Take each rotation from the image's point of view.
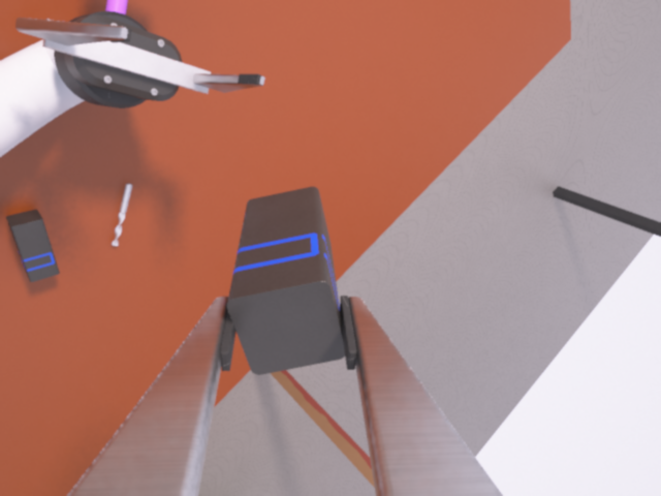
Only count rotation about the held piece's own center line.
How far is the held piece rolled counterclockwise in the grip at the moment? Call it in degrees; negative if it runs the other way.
14
